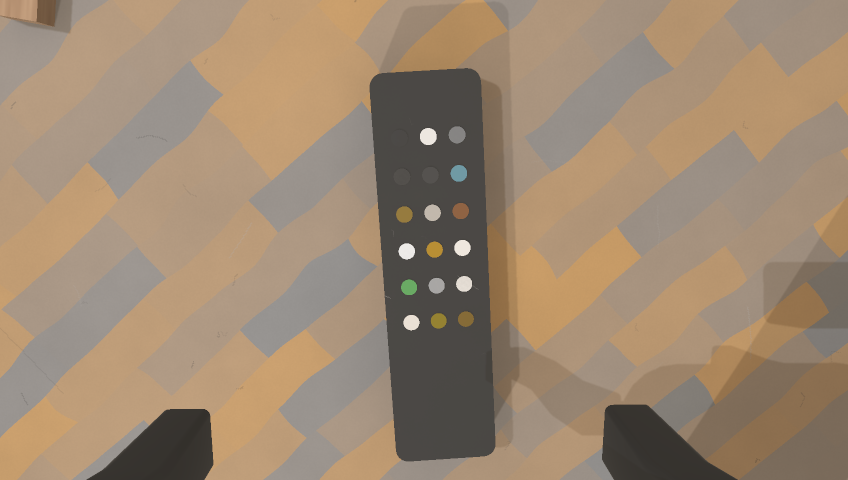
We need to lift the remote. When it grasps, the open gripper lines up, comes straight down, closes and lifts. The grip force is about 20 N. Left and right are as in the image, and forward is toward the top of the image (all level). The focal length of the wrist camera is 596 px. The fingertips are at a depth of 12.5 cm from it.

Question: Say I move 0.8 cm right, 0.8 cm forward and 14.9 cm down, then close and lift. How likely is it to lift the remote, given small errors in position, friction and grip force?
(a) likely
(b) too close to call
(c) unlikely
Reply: a

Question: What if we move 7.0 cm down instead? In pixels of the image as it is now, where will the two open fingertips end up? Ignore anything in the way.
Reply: (281, 329) and (534, 327)
